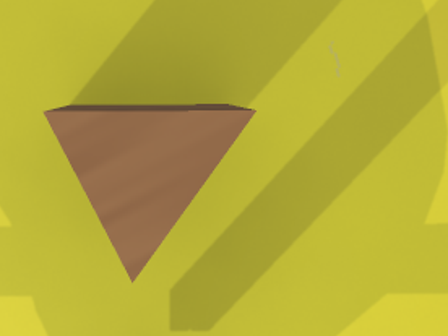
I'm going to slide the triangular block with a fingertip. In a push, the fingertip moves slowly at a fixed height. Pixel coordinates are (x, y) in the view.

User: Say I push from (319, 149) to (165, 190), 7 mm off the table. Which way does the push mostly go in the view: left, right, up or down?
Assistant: left

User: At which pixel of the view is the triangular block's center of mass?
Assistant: (144, 156)

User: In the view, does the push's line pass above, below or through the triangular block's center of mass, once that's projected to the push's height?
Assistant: Below it

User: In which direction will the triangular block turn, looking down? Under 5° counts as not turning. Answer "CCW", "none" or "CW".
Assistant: CW
